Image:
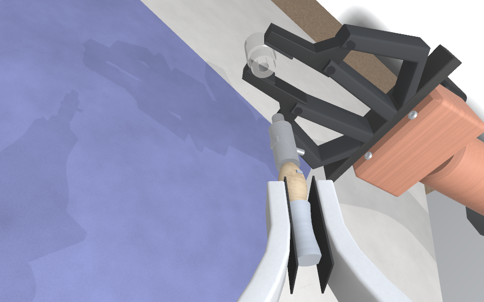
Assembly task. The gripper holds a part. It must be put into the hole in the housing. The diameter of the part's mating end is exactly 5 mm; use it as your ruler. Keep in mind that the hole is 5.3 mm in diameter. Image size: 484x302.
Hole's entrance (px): (263,67)
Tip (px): (277,117)
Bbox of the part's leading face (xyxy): [271, 112, 283, 121]
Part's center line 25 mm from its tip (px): (287,164)
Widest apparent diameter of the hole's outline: 11 px
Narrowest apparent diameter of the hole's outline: 9 px
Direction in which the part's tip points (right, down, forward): [-0.08, -0.75, 0.66]
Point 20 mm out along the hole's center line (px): (268,89)
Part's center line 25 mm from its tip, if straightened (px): (288,160)
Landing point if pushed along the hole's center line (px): (265,68)
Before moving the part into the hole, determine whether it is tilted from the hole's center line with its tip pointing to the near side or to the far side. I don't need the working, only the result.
Near side
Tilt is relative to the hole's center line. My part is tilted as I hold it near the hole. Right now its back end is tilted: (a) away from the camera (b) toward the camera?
a
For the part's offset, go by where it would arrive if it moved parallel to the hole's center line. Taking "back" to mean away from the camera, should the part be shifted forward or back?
forward
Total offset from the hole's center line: 1 mm
